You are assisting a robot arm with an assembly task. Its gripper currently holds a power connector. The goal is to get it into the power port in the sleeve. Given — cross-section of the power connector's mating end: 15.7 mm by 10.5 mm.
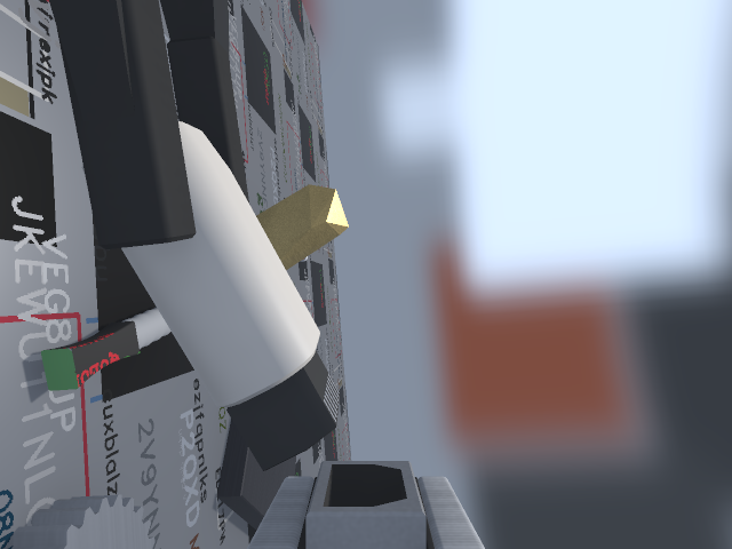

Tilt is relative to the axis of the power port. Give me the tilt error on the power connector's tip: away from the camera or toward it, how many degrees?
Away from the camera, 11°
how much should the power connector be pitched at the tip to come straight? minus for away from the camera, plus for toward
+11°
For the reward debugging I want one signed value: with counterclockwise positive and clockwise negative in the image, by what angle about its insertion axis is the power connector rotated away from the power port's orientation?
-2°
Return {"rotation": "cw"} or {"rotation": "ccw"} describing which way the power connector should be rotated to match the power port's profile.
{"rotation": "ccw"}
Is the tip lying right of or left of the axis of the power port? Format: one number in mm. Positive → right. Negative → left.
-8.7
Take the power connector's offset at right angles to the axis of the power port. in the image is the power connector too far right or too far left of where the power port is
too far left
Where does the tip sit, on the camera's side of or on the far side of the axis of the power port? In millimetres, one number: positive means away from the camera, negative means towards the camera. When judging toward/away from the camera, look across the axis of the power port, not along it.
-2.5
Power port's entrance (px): (365,482)
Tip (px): (306,425)
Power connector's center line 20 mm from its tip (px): (237,305)
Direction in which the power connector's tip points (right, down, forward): [0.46, 0.88, 0.14]
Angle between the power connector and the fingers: 21 degrees
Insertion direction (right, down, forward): [0.00, 1.00, -0.06]
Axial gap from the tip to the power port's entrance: 9.1 mm
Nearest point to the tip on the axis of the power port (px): (365,420)
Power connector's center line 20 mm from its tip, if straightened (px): (307,286)
